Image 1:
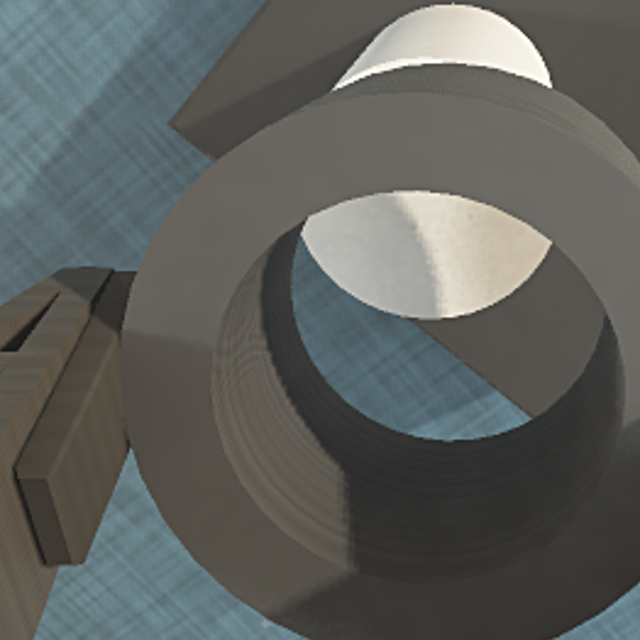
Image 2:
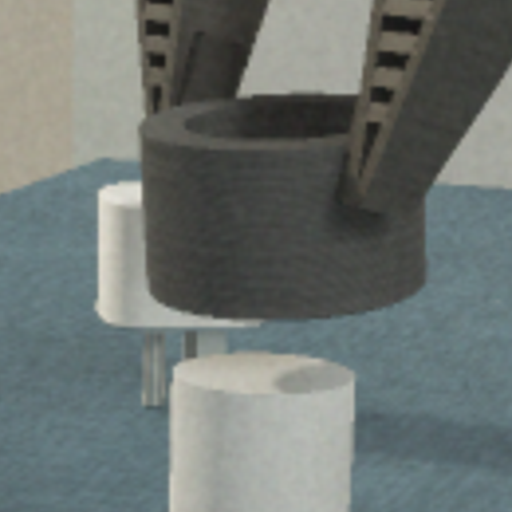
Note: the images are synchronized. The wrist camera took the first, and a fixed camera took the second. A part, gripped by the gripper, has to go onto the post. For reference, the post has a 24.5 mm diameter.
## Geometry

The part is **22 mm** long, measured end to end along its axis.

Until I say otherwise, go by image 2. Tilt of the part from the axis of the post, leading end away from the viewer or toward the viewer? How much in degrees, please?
away, 4°

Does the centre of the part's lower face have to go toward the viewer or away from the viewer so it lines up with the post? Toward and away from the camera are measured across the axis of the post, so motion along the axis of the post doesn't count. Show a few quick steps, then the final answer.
Image 2: leading end at (286, 283), post at (264, 373)
Image 1: leading end at (447, 293), post at (426, 193)
Let g be the gap along the axis, d the offset away from image 2's camera, and s the offset to the right in image 2
s ≈ 2.6 mm
In image 2 it looks 12.0 mm out along the axis: 0.97 g + 0.22 d = 12.0
In image 1 it looks 4.0 mm across the axis (right is positive): 0.95 d - 0.32 s = 4.0
Solving: g = 11.2 mm, d = 5.1 mm
Final answer: toward

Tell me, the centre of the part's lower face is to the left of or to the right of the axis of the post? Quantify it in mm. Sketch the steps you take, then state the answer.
Leading end at (286, 283), post at (264, 373)
Gap along the axis ≈ 11.1 mm
Pushed straight on, it lands at (283, 365)
Its miss has a component of 19.3 px to the right
Scale that way ≈ 7.43 px/mm
Offset = 19.3 / 7.43 = 2.6 mm
Final answer: right, 2.6 mm

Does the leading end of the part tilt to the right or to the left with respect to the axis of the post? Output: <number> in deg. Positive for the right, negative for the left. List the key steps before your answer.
Leading end at (286, 283)
20 mm back along its center line: (282, 134)
If it were straight, that would be at (292, 132)
The difference has a component of 10.4 px to the left
At about 7.63 px/mm, that's 10.4 / 7.63 = 1.4 mm
Its tail end leans asin(1.4 / 20) = 4° that way, so its leading end points to the right
Final answer: +4
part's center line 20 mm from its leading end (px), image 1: (419, 384)
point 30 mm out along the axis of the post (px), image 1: (384, 331)
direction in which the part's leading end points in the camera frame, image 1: [0.06, -0.22, 0.97]
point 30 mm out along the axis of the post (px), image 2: (272, 145)
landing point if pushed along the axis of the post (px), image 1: (456, 247)

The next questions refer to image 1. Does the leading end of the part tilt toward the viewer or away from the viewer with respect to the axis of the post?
away
